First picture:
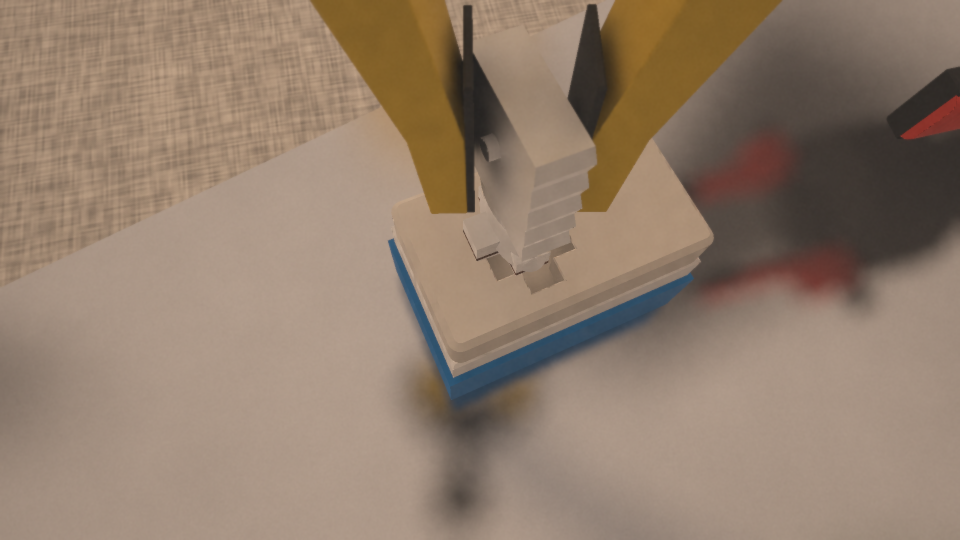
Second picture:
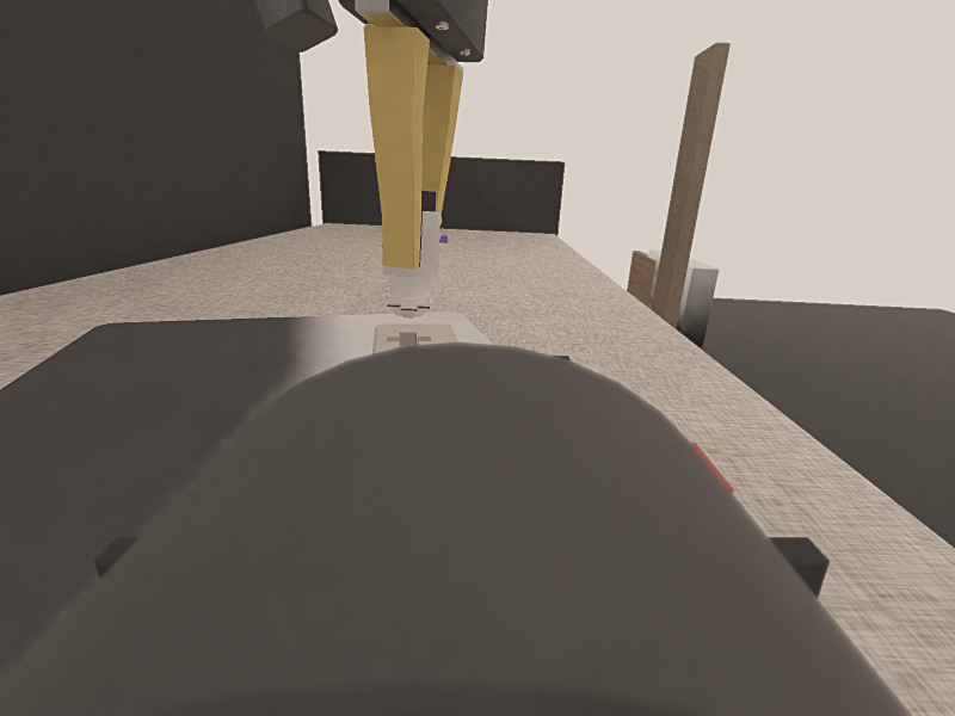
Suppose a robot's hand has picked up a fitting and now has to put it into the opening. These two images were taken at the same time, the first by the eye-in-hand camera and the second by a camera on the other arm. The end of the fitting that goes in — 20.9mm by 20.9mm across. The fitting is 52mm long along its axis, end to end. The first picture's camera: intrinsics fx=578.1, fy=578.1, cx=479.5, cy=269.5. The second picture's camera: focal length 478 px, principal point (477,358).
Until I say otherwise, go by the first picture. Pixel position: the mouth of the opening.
(529,248)
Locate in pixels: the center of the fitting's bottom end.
(511,239)
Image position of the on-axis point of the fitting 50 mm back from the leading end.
(528,98)
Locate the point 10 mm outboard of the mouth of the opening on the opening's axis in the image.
(533,232)
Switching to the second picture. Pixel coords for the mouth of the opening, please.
(408,338)
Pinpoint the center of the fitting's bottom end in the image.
(408,315)
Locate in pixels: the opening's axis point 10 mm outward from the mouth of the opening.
(408,319)
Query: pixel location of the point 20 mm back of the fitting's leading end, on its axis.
(409,276)
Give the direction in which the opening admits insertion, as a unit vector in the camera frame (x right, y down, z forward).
[-0.04, 0.94, 0.34]
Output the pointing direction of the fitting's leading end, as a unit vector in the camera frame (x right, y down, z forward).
[-0.09, 0.94, 0.32]
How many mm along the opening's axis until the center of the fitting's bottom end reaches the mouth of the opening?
11 mm
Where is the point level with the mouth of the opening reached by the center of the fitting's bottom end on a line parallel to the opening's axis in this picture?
(408,335)
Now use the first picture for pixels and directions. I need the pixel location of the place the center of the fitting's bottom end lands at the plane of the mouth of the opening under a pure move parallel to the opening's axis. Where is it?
(507,256)
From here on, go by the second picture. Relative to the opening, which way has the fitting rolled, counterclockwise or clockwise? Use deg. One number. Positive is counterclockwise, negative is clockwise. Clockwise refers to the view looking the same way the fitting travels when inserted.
-1.4
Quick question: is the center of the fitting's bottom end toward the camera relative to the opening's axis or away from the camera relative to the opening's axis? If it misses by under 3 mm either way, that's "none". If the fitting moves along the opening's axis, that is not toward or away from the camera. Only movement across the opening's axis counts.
Away
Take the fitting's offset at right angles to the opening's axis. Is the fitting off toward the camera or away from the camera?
away from the camera
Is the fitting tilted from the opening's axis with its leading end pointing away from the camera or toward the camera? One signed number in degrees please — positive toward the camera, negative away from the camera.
0.8
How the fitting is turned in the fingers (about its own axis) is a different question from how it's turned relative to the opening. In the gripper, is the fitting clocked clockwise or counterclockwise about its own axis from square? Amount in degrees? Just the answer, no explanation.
Counterclockwise, 22.1°
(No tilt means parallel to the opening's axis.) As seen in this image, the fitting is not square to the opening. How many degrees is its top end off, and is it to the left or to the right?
2.6 degrees, to the right
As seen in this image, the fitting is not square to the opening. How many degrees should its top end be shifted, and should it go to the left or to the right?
2.6 degrees, to the left
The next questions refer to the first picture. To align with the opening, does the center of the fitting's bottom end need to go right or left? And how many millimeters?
Right, 5 mm
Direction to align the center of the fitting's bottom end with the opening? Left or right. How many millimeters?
Right, 5 mm
